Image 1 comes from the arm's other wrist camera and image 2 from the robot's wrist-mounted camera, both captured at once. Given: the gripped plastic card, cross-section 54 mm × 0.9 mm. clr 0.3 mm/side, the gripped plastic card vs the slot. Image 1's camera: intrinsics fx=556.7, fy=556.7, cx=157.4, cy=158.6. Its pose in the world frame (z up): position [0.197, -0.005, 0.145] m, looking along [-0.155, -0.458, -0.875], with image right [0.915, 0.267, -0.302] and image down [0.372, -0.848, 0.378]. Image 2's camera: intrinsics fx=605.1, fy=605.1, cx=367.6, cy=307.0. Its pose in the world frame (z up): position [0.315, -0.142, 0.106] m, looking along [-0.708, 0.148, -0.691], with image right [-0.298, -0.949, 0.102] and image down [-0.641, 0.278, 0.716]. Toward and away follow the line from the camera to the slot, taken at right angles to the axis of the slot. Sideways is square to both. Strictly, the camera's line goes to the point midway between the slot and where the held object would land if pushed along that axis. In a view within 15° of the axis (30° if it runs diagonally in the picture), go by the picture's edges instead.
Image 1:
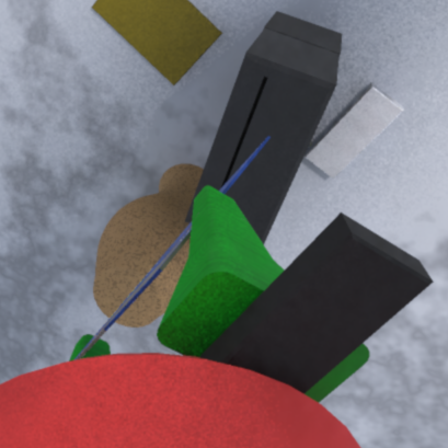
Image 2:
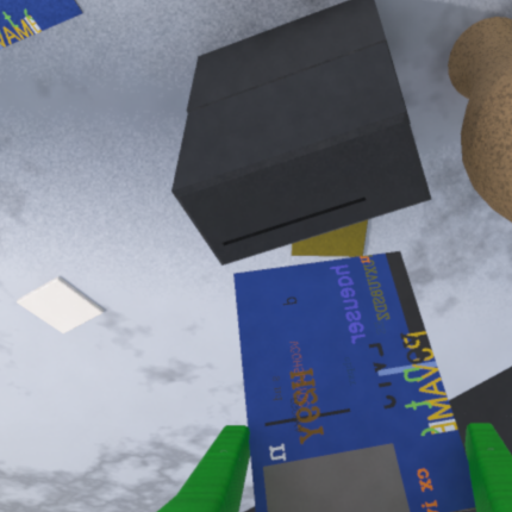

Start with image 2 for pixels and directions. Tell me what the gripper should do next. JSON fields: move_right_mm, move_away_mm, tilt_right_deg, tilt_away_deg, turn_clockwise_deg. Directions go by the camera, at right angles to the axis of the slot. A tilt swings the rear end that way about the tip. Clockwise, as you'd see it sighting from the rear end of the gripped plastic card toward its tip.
{"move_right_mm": -8.0, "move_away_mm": 4.4, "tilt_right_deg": -6, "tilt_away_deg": -6, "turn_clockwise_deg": -18}

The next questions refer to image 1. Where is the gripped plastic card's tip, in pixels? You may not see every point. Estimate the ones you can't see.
(225, 185)

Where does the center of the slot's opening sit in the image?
(242, 138)

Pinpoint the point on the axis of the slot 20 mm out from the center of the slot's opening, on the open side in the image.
(233, 156)

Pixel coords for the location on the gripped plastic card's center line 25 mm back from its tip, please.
(200, 216)

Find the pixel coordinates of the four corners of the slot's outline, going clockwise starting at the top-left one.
(263, 77), (267, 79), (223, 192), (219, 190)

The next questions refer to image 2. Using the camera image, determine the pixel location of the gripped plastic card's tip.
(318, 262)

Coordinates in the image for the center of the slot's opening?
(292, 221)

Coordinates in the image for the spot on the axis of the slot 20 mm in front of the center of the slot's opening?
(293, 259)

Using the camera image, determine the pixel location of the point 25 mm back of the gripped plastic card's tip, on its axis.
(331, 324)

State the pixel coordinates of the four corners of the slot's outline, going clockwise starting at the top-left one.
(223, 242), (362, 197), (364, 200), (225, 245)

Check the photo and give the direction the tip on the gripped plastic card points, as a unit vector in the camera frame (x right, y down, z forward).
[-0.20, -0.78, 0.59]

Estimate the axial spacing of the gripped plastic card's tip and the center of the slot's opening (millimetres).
27.1 mm

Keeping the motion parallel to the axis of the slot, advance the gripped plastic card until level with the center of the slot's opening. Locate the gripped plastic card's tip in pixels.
(315, 211)

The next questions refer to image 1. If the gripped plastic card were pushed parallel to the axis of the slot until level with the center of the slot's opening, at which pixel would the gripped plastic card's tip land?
(238, 158)

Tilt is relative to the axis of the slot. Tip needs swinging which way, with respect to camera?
Away from the camera.

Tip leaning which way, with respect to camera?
Toward the camera.

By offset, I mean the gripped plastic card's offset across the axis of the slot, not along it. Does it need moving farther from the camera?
No.

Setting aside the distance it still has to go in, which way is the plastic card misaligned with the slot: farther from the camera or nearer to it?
Farther
